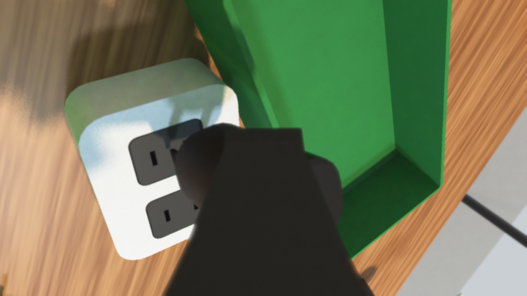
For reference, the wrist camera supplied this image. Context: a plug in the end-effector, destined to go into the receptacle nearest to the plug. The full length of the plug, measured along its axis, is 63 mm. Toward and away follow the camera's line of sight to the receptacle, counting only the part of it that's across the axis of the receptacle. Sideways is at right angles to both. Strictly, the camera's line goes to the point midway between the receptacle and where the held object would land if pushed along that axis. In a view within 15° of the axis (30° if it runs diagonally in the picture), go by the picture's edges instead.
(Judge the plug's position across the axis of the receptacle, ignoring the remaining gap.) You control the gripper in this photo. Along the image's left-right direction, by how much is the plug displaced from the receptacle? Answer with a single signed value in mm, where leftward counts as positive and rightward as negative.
-6.1 mm

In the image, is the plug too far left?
No

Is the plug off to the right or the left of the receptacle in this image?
The right

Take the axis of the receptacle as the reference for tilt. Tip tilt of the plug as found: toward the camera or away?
As found, the tip is tilted 12.3° away from the camera.

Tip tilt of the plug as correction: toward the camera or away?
As correction, the tip should be tilted 12.3° toward the camera.

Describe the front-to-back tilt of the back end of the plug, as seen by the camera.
Leaning toward the camera

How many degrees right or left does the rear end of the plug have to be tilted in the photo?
12.1° left.
